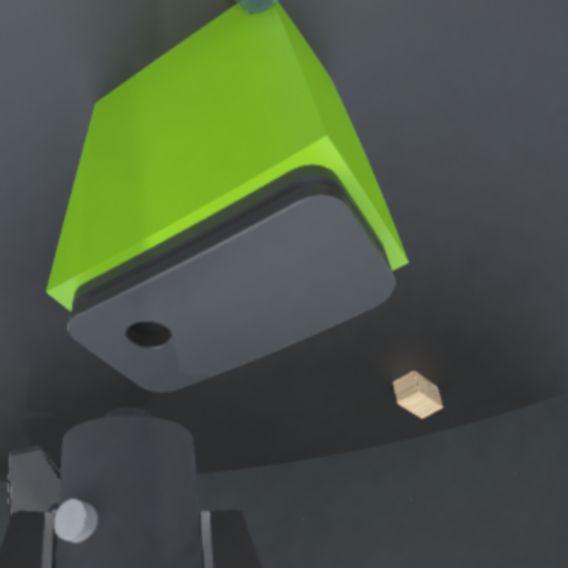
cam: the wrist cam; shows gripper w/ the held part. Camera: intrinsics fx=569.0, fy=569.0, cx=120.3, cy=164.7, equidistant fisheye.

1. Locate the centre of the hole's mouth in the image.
(148, 335)

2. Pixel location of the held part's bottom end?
(127, 417)

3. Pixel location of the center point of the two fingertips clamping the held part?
(127, 517)

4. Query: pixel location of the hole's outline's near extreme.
(149, 322)

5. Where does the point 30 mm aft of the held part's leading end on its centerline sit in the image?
(128, 549)

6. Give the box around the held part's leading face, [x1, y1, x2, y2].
[105, 407, 150, 426]

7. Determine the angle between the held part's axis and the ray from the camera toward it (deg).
63°

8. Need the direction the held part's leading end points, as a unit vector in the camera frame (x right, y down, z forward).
[0.00, -0.61, 0.80]

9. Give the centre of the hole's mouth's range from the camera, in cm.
14.2 cm

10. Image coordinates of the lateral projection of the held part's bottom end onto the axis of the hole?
(141, 424)

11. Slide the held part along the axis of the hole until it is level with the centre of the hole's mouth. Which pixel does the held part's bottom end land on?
(136, 328)

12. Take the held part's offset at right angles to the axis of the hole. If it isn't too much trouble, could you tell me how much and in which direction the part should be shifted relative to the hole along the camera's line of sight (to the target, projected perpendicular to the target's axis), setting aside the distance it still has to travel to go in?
3 mm away from the camera

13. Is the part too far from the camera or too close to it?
Too close to the camera, by 3 mm.

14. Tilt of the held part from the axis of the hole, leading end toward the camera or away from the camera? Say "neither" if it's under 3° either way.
neither

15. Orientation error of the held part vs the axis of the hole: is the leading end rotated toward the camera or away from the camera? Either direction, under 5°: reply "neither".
neither

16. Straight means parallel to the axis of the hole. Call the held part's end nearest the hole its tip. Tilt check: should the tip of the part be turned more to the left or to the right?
right

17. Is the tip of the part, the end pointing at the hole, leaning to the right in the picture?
No
